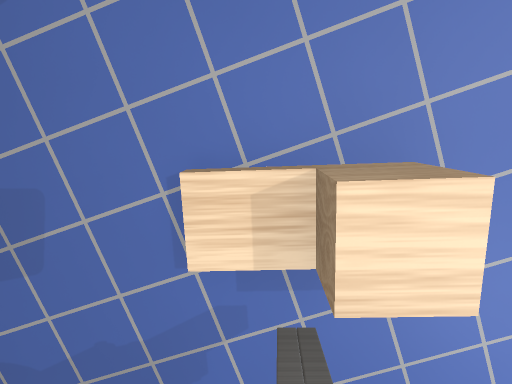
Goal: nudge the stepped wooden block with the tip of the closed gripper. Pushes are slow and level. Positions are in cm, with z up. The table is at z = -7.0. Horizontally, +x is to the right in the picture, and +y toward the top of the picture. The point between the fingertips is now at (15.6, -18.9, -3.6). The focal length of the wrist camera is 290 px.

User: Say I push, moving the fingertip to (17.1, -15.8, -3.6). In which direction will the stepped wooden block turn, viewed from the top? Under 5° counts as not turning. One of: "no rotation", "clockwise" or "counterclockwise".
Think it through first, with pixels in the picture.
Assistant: The push goes from (296, 342) to (344, 261).
In the picture, it goes mostly up.
The center of mass is at (344, 224). Projected to the push's height, it's at (357, 239).
The push's line passes through the center of mass.
Pushing up, through the center of mass, slides it with almost no turn.
Answer: no rotation
